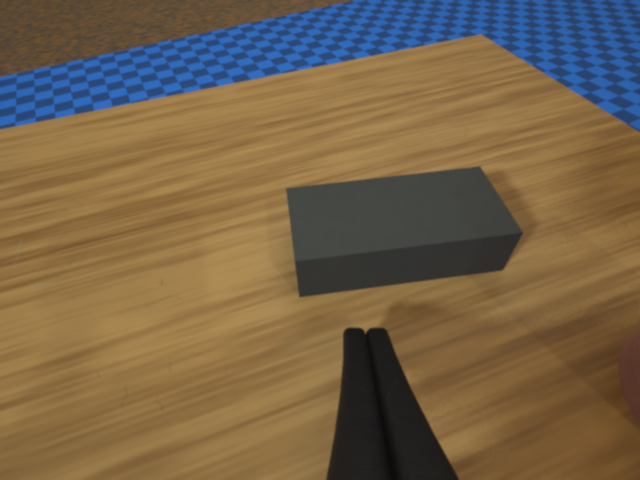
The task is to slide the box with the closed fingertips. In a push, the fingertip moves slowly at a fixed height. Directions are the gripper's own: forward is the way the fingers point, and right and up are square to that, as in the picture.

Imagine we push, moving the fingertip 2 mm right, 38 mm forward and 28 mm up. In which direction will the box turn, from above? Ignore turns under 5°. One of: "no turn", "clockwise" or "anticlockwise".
clockwise

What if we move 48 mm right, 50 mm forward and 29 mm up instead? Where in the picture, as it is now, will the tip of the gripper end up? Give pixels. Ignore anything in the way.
(469, 229)

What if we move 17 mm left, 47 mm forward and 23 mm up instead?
(316, 245)

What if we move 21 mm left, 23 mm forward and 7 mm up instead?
(305, 302)

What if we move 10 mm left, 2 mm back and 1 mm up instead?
(333, 349)
